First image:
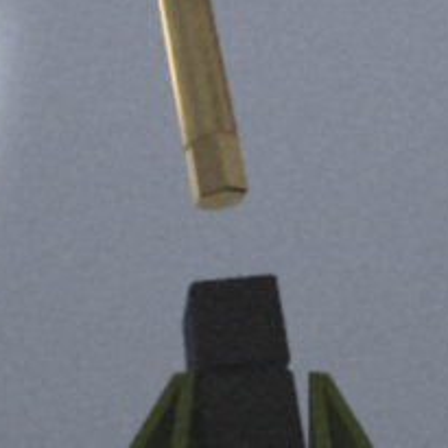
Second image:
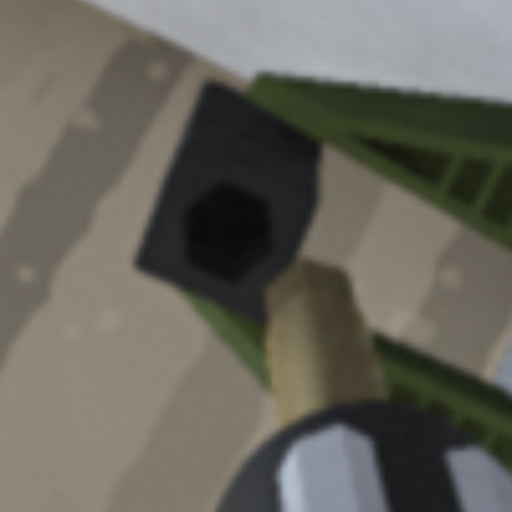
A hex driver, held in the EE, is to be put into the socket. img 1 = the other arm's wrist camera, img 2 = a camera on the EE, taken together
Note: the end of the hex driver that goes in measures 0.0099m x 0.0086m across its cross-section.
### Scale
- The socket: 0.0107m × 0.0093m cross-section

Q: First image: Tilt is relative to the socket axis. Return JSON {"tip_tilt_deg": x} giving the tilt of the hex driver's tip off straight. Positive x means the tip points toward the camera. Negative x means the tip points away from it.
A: {"tip_tilt_deg": -8}
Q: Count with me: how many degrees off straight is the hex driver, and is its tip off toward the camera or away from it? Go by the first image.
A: 8 degrees, away from the camera.
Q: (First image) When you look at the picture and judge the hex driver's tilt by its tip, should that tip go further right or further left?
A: The tip should go further left.
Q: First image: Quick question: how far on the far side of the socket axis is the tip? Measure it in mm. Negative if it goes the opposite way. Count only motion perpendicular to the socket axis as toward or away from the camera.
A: -9.9
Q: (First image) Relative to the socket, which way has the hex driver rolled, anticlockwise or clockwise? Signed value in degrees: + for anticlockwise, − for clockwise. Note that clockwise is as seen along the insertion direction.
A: 3
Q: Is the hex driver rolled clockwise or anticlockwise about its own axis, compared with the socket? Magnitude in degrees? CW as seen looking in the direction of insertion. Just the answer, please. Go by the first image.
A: 3 degrees anticlockwise
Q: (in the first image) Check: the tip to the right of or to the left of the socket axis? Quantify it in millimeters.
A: 1.1 mm right
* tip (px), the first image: [221, 201]
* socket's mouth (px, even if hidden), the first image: [228, 298]
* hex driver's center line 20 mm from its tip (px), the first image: [201, 92]
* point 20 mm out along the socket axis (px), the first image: [213, 186]
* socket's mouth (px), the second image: [227, 232]
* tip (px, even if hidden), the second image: [310, 303]
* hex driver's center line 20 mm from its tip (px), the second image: [327, 384]
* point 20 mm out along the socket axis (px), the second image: [217, 279]
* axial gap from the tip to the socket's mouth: 11.8 mm
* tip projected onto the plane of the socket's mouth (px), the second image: [311, 274]
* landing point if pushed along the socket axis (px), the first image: [231, 270]
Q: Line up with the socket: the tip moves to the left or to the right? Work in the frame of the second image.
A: left
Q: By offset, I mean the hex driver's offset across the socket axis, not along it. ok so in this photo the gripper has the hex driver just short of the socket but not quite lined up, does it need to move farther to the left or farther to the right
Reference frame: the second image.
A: farther to the left
